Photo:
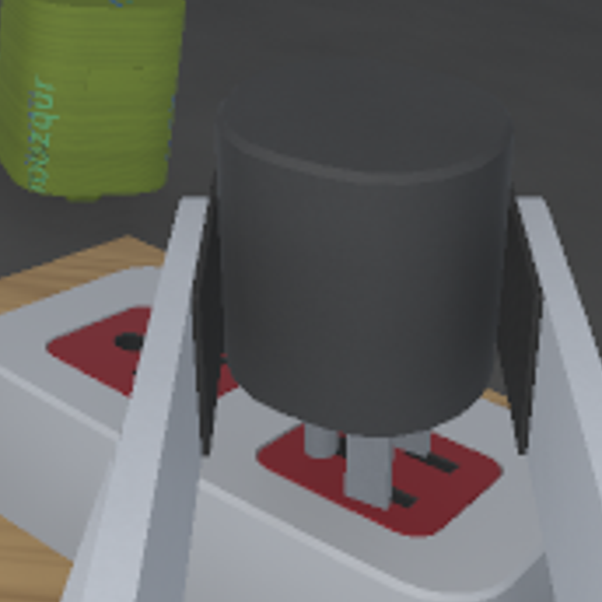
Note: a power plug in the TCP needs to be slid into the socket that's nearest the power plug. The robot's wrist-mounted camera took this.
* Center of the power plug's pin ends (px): (356, 463)
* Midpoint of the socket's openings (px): (382, 462)
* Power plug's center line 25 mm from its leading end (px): (359, 321)
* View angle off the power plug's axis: 48.6°
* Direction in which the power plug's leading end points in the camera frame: [-0.01, 0.90, 0.43]
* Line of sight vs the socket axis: 58.4°
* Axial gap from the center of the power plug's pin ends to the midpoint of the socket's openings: 4 mm
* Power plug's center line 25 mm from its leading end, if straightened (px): (384, 308)
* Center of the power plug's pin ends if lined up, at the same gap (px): (386, 439)
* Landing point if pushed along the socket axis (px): (352, 486)
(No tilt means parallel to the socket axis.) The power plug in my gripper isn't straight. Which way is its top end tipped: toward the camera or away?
Toward the camera.
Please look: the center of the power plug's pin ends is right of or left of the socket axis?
Left
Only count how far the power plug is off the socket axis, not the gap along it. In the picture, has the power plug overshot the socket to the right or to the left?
It has overshot to the left.
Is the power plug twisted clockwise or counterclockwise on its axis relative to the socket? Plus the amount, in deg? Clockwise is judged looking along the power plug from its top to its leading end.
5.9° counterclockwise
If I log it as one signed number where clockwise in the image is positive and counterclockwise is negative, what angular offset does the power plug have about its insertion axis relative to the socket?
-5.9°
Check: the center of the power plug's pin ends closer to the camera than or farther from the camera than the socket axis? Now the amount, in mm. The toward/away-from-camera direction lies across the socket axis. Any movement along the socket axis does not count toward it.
8 mm closer
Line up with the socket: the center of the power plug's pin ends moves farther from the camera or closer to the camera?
Farther
